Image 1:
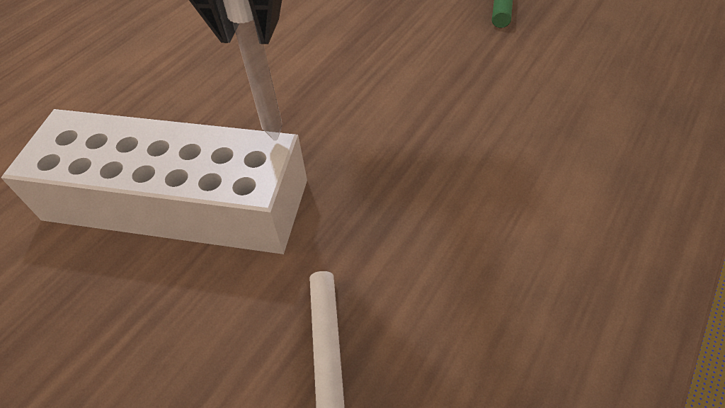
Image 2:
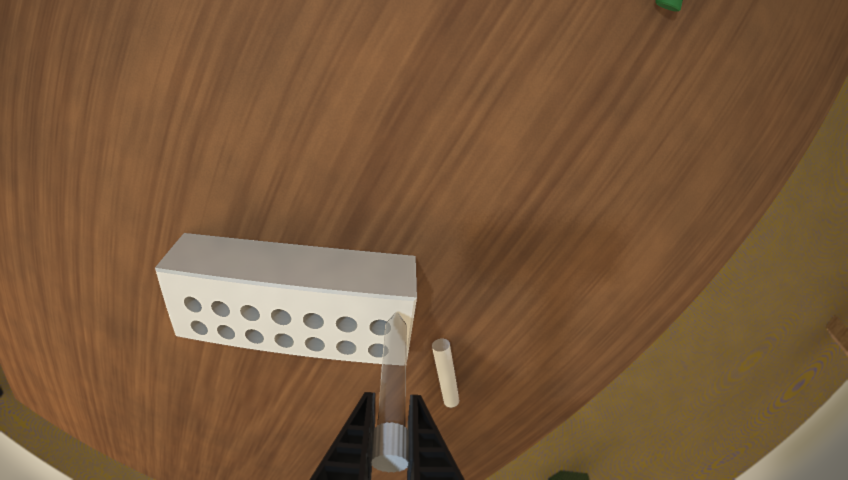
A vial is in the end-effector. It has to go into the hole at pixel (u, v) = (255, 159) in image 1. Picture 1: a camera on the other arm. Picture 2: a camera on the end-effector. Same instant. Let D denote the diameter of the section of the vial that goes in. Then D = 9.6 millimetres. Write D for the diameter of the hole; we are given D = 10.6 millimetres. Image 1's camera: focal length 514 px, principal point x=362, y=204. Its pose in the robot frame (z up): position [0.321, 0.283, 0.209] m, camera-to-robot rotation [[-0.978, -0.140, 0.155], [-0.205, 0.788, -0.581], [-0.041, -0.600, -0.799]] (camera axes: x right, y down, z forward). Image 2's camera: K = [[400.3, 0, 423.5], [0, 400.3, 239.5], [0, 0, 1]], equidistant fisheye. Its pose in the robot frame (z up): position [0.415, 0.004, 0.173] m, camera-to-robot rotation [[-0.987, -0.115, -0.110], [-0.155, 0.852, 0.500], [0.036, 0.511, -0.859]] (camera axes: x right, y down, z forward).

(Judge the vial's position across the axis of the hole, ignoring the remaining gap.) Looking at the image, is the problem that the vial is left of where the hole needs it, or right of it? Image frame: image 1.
It's right of it.
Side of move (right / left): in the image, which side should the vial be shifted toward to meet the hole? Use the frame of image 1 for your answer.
Left
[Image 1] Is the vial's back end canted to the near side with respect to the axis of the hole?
no
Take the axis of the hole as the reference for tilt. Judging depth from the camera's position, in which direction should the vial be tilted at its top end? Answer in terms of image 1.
Toward the camera's position
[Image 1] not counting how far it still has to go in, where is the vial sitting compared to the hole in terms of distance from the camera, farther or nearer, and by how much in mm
farther, 7 mm
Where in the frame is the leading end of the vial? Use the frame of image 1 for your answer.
x=275, y=138
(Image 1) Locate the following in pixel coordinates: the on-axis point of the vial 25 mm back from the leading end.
x=264, y=97
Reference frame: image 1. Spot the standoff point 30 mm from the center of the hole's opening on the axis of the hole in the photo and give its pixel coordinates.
x=240, y=111
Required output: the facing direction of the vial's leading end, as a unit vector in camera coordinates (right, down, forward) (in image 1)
[0.05, 0.63, 0.78]
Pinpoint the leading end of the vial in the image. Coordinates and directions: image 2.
x=396, y=314
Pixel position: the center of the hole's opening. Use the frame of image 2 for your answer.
x=380, y=327
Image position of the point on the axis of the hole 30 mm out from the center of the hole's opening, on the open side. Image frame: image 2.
x=377, y=375
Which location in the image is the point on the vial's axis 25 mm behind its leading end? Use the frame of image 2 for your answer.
x=394, y=352
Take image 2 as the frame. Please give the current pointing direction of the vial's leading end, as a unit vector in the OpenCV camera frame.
[-0.02, -0.48, 0.88]
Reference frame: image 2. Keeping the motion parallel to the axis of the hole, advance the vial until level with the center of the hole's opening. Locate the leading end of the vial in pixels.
x=396, y=310
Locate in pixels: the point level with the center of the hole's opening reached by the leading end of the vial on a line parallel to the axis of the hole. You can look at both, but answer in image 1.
x=276, y=142
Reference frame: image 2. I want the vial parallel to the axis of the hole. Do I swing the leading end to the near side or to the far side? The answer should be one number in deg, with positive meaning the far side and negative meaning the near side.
-2
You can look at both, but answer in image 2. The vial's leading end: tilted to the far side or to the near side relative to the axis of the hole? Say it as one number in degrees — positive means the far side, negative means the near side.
2
